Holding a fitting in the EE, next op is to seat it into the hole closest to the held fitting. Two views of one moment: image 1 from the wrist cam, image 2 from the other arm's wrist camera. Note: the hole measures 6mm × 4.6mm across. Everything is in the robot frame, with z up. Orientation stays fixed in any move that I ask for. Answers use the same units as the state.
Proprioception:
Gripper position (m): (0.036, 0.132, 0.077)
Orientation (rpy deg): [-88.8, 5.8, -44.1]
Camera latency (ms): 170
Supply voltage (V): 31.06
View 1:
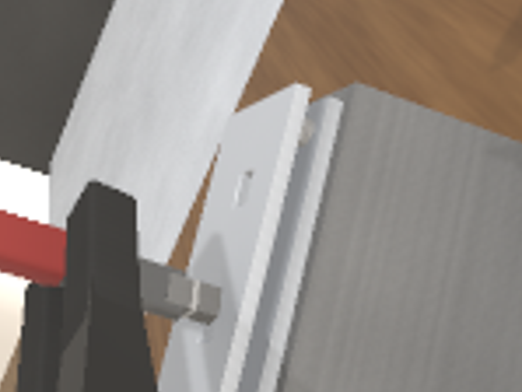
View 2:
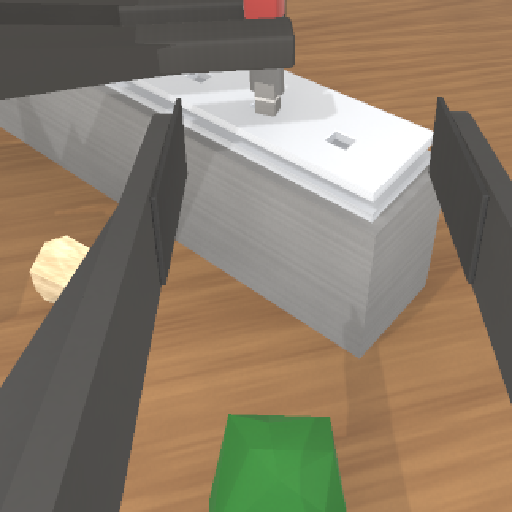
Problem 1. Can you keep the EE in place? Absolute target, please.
(0.036, 0.132, 0.077)
